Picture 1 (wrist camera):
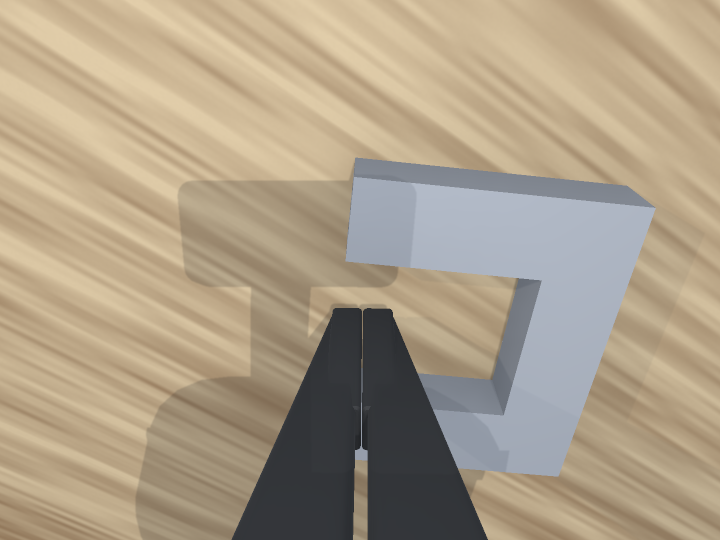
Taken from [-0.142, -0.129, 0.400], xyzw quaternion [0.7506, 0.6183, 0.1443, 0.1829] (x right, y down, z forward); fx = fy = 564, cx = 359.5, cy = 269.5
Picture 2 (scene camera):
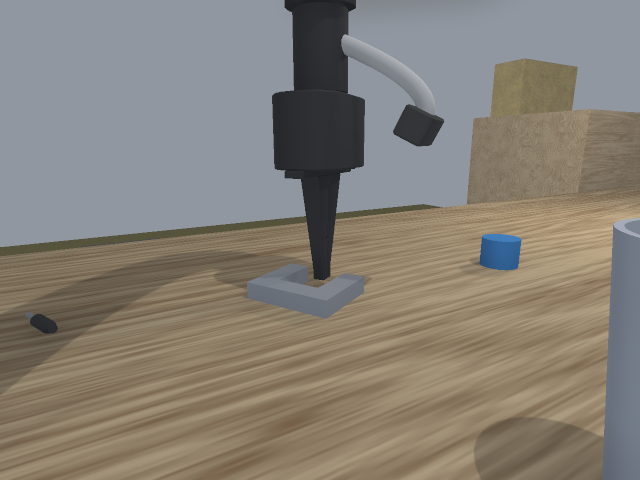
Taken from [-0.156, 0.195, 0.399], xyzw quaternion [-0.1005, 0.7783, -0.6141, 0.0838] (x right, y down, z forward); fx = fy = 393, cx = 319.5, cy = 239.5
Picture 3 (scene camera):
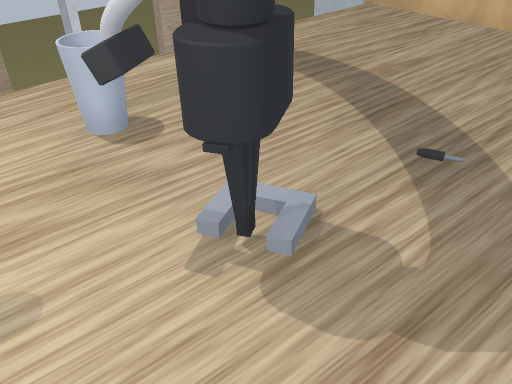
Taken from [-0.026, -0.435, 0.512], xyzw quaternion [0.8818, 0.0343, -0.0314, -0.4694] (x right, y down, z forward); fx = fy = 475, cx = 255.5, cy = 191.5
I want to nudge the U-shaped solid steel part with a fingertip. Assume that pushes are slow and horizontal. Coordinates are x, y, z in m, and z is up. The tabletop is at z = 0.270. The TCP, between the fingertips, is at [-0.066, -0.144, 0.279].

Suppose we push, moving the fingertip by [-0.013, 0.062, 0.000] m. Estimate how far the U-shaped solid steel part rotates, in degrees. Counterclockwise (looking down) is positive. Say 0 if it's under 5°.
-18

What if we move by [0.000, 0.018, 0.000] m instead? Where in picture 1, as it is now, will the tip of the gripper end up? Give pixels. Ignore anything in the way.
[431, 315]
